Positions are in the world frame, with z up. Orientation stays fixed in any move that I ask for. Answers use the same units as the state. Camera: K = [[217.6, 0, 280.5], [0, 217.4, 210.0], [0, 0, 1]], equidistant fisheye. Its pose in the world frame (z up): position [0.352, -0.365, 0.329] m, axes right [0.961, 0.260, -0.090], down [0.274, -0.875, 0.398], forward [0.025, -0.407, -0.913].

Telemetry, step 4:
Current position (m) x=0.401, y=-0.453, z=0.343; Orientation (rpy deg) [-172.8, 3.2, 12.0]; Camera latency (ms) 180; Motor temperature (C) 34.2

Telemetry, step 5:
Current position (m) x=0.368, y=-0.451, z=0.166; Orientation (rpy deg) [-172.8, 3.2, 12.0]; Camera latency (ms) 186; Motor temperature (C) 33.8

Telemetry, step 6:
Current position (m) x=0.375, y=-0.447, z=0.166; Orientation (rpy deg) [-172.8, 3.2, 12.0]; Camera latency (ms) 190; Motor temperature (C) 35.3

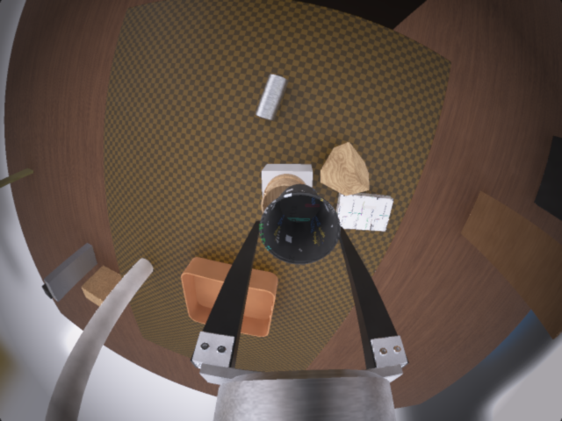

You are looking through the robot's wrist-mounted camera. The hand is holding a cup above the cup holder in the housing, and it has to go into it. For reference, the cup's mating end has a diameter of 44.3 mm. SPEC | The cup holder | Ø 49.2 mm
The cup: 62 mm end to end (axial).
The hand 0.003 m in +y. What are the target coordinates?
x=0.375, y=-0.444, z=0.166
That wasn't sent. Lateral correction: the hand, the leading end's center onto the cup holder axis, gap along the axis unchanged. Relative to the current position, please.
x=-0.014, y=-0.011, z=0.000
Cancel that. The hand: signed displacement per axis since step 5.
x=0.007, y=0.004, z=0.000
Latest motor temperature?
35.3 C
